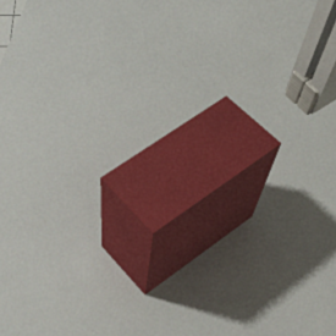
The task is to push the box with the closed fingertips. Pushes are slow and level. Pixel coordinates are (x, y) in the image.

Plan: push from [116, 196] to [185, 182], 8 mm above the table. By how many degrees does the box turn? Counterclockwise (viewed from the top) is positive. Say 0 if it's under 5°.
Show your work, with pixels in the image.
In the image, it goes mostly right.
The center of mass is at [184, 199]. Projected to the push's height, it's at [179, 223].
The push's line passes above the center of mass.
Pushing right, above the center of mass, turns it clockwise.
Answer: -12
